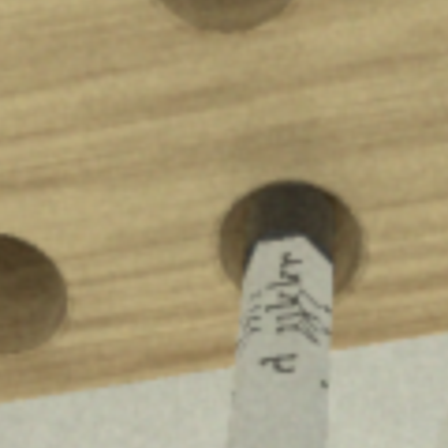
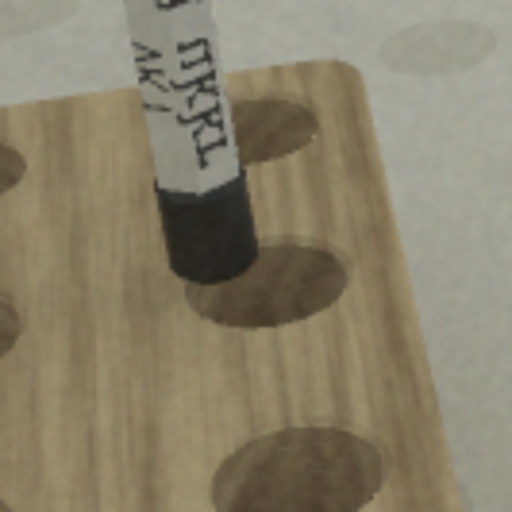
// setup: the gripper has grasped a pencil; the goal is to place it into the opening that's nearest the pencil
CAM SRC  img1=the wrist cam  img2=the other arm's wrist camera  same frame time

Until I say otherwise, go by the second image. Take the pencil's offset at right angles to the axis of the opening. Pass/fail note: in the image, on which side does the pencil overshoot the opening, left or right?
Left

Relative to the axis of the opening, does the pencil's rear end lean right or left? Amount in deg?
0 deg
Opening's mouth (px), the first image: (290, 250)
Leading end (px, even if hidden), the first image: (292, 216)
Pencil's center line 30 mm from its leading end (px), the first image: (279, 393)
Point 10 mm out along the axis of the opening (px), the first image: (289, 303)
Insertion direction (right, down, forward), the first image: [-0.02, -0.60, 0.80]
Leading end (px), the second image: (215, 265)
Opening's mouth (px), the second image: (269, 280)
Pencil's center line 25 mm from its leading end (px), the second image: (174, 36)
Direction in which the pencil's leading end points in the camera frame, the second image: [0.06, 0.85, 0.52]
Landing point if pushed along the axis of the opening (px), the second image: (218, 281)
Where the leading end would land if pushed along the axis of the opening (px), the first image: (292, 207)
